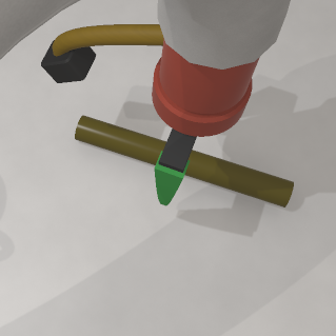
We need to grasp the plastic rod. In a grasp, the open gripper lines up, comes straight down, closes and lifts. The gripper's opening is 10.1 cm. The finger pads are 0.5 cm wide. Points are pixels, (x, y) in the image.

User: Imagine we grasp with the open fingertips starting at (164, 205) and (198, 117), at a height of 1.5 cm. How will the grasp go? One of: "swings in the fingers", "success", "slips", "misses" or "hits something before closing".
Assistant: success
